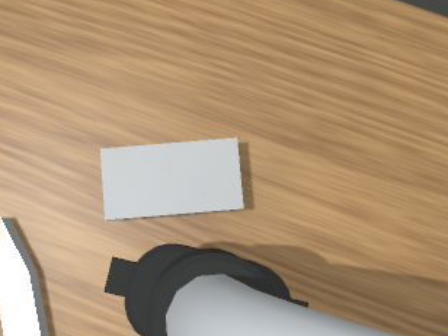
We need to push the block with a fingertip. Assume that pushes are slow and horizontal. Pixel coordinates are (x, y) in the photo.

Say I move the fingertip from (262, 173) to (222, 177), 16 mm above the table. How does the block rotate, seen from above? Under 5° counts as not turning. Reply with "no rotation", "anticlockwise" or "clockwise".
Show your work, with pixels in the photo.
In the photo, it goes mostly left.
The center of mass is at (171, 180).
The push's line passes through the center of mass.
Pushing left, through the center of mass, slides it with almost no turn.
Answer: no rotation
